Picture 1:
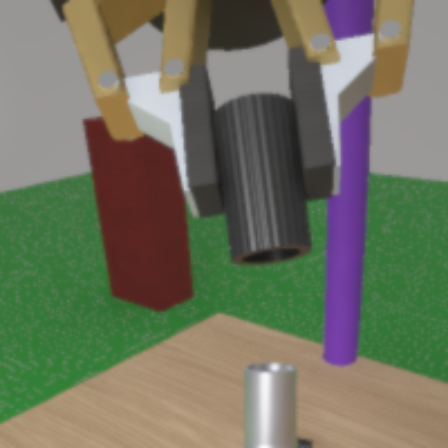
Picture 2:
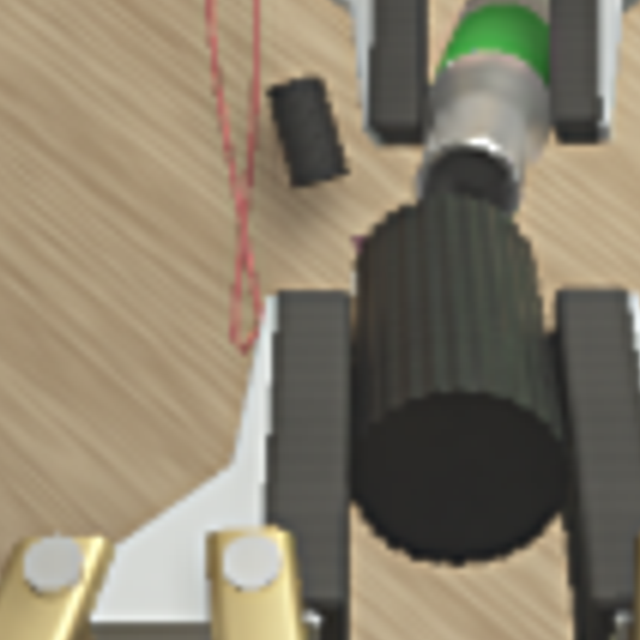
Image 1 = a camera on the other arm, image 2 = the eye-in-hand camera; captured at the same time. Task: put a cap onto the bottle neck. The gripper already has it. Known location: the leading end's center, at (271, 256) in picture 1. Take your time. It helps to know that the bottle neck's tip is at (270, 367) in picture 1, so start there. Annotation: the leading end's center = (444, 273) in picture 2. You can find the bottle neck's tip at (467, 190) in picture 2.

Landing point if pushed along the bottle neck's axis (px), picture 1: (270, 367)
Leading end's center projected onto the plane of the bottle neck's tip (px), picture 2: (467, 191)
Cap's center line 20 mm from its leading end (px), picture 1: (260, 166)
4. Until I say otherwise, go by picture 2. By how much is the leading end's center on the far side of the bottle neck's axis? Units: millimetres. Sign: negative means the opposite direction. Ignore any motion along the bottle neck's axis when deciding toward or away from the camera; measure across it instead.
0.1
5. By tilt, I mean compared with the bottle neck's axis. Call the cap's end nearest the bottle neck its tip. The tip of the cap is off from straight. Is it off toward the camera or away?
toward
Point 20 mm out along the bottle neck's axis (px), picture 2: (450, 253)
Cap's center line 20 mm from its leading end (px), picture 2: (453, 394)
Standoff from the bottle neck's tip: 25.2 mm
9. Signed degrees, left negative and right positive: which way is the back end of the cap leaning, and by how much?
+10°
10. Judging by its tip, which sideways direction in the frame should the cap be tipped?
Right
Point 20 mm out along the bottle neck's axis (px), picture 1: (271, 279)
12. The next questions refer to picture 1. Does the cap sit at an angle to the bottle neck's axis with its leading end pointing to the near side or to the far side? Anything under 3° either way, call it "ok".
Near side
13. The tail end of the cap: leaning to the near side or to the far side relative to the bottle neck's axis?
Far side
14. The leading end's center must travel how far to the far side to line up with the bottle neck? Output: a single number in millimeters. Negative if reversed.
-0.1
